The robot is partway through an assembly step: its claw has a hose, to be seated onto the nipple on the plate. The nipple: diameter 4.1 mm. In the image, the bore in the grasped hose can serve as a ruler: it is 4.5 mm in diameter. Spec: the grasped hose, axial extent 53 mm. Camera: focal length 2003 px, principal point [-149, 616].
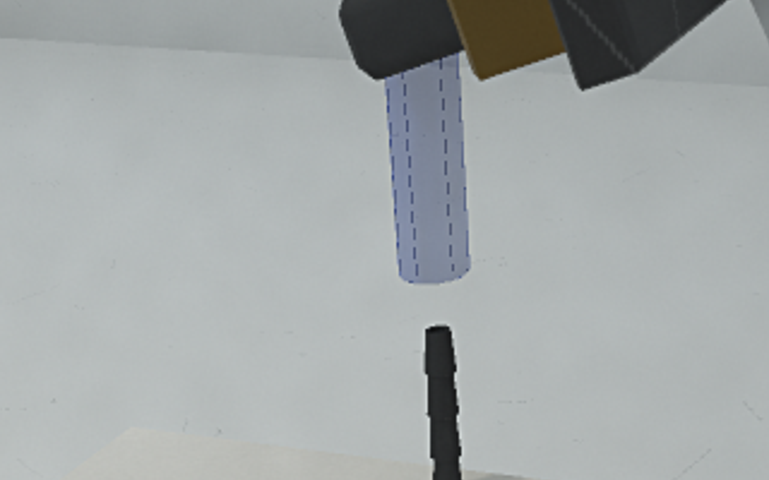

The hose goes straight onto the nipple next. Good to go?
Yes. It's lined up and straight, so guide it straight on.
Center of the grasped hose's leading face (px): [434, 273]
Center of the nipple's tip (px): [437, 329]
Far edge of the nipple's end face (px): [437, 325]
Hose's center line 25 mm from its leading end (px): [422, 80]
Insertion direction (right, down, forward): [0.19, 0.87, 0.45]
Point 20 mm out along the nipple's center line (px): [428, 181]
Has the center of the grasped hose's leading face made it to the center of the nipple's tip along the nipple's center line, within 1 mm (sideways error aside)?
No
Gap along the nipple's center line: 7.8 mm
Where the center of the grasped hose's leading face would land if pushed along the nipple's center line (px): [437, 329]
